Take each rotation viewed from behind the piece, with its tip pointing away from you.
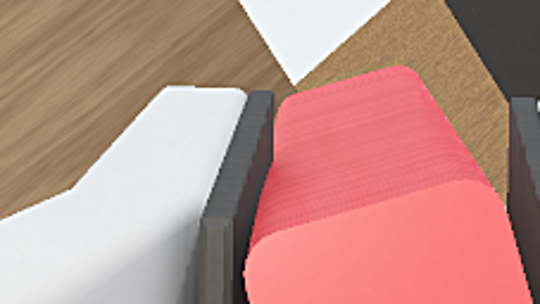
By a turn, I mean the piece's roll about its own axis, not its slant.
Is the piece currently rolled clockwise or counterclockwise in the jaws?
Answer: counterclockwise

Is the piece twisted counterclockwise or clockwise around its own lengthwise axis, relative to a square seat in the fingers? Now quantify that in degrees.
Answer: 17° counterclockwise
